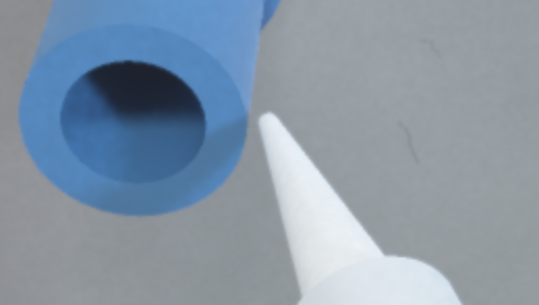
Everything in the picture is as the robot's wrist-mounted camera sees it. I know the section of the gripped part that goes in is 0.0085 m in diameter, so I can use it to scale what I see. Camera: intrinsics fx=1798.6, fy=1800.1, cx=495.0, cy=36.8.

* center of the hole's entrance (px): (133, 123)
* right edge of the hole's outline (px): (205, 134)
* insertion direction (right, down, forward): [-0.05, -0.48, 0.87]
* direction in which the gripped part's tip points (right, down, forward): [-0.35, -0.46, 0.82]
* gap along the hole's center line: 1 mm
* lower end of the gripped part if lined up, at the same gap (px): (131, 131)
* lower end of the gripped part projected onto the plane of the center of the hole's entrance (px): (268, 113)
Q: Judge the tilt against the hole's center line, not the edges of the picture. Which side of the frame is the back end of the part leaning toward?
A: Right
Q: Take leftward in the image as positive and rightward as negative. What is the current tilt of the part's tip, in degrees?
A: 17°
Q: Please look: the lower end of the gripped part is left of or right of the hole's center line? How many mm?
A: 12 mm right
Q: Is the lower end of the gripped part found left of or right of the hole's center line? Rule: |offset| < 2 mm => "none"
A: right
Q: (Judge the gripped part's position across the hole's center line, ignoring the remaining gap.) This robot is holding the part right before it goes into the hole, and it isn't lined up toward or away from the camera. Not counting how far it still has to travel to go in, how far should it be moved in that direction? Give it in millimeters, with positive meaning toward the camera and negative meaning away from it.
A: -3 mm
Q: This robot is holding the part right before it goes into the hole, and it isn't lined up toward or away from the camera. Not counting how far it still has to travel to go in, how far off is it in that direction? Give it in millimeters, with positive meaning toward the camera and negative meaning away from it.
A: +3 mm
